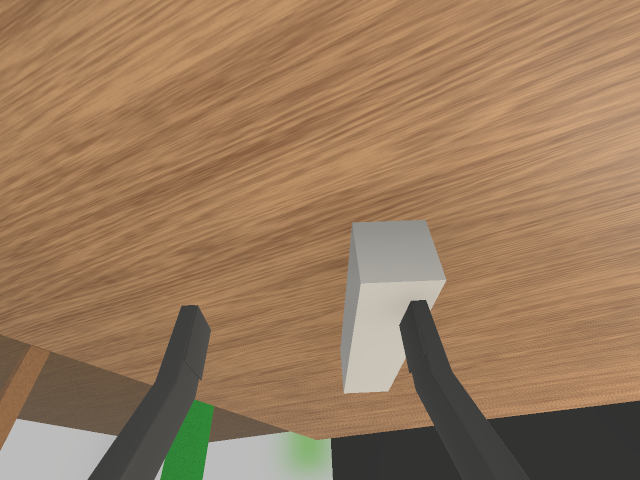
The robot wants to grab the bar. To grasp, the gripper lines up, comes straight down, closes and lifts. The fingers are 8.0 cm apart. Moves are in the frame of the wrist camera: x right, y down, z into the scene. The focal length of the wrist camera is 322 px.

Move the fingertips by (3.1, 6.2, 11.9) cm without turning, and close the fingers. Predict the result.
It's held firmly, and lifts cleanly.

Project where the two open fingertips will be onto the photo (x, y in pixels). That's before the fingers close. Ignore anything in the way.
(300, 361) and (403, 358)
